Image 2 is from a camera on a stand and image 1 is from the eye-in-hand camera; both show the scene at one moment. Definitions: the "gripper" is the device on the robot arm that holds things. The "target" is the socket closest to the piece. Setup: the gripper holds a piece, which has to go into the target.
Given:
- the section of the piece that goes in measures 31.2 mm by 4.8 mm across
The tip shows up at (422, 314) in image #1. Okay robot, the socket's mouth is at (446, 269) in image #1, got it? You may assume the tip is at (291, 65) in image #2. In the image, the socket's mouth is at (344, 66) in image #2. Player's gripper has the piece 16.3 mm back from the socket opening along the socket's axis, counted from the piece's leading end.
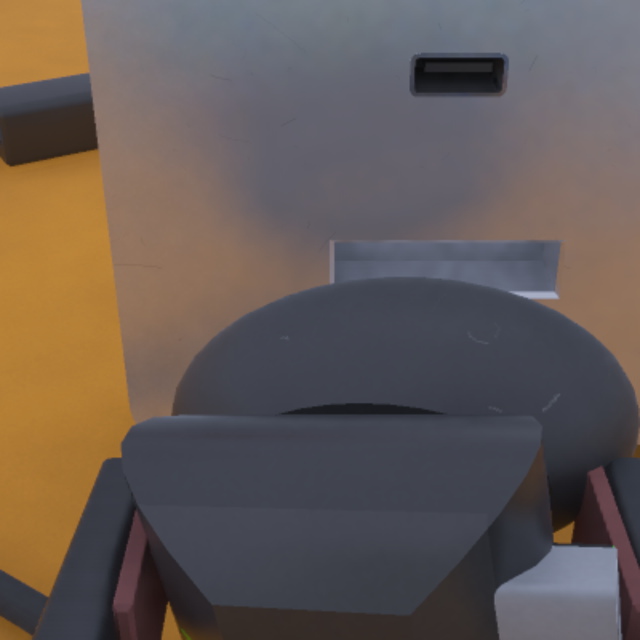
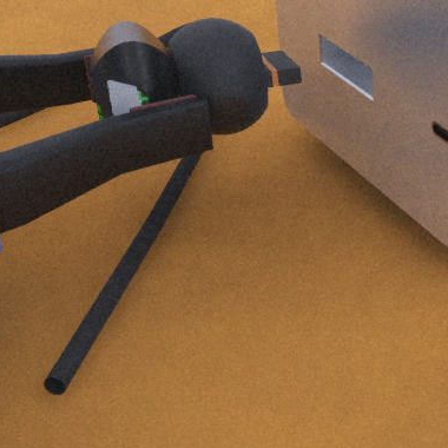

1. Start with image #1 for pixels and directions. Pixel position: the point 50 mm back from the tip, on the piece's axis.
(349, 576)
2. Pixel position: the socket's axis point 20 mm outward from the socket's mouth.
(460, 339)
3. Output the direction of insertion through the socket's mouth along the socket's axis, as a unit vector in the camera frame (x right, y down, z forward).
[0.00, -0.48, 0.88]
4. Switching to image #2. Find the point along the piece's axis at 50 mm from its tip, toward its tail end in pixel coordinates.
(132, 87)
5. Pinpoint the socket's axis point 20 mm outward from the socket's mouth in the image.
(288, 78)
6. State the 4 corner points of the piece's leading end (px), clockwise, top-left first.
(282, 50), (300, 67), (302, 82), (284, 64)
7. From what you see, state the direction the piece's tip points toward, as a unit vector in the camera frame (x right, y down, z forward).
[0.96, -0.18, 0.21]
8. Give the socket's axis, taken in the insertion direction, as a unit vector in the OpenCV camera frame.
[0.87, -0.28, 0.40]
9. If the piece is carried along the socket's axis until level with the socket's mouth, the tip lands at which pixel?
(337, 56)
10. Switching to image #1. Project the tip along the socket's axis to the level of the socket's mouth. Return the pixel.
(414, 260)
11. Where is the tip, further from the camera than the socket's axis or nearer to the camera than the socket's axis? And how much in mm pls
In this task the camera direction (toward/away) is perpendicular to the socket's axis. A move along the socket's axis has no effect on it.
Nearer, 2.7 mm
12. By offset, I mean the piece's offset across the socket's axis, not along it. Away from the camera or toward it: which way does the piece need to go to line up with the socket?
away
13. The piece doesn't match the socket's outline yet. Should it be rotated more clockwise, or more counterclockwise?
It should be rotated more clockwise.
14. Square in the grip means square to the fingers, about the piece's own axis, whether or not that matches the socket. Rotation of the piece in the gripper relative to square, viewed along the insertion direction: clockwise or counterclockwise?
Counterclockwise
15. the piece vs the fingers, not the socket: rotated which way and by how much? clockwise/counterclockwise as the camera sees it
counterclockwise, 10°
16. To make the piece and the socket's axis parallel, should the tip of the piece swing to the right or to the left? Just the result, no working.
Left
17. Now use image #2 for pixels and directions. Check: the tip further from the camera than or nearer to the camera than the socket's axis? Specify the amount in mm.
Further, 4.0 mm
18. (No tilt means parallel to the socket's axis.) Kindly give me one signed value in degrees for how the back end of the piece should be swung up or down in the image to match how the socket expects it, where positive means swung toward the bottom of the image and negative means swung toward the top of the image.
+4°
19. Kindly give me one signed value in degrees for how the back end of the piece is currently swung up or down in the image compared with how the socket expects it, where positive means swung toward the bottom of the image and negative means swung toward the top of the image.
-4°
